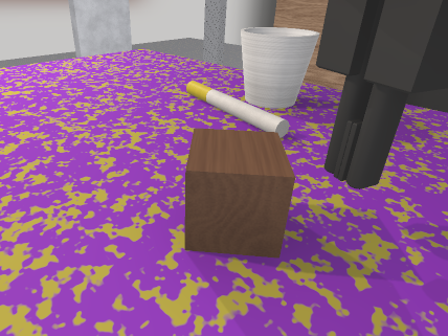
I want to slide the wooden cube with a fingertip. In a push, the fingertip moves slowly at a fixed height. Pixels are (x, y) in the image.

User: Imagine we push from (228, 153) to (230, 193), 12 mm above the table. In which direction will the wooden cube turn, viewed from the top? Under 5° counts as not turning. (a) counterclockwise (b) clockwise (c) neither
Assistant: c
